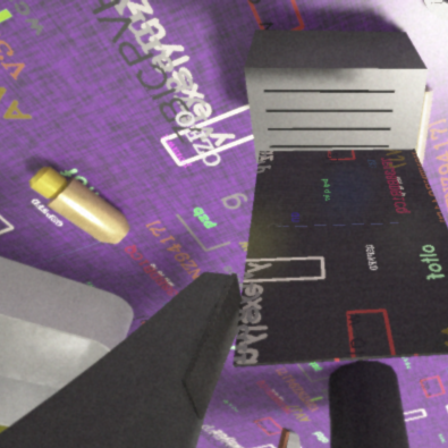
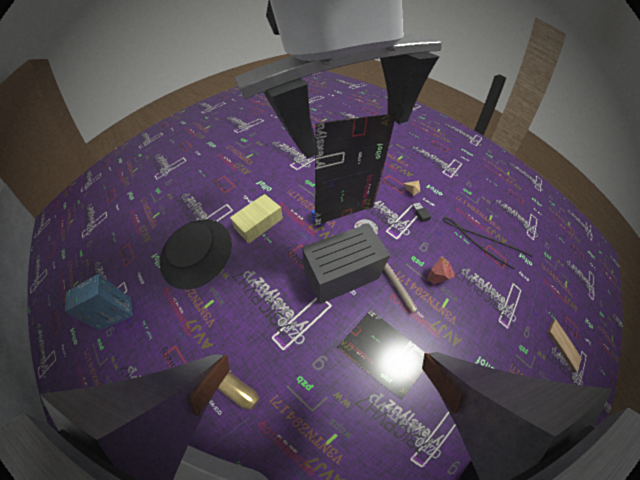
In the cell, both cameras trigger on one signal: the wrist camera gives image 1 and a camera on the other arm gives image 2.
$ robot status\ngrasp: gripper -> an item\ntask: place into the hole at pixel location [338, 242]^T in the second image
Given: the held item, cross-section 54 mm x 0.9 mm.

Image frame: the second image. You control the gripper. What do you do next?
Shift the item 3.0 mm left and 2.5 mm away from the camera. Then guide it straight in.
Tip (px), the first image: (338, 150)
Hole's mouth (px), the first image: (330, 91)
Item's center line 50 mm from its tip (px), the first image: (352, 243)
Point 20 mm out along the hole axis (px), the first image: (332, 111)
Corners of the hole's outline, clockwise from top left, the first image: (266, 89), (392, 90), (392, 93), (266, 92)
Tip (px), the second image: (345, 215)
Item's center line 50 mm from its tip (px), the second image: (352, 165)
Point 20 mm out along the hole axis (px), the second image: (339, 229)
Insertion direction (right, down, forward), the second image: [-0.01, 0.57, 0.82]
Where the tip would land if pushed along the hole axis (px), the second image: (341, 245)
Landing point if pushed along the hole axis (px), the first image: (332, 100)
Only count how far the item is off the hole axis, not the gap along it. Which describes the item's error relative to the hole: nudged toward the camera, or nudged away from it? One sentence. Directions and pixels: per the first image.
It's nudged away from the camera.
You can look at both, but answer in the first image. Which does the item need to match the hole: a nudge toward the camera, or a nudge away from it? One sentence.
It needs a nudge toward the camera.
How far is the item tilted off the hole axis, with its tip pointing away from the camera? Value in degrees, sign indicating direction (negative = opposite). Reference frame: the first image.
0.4
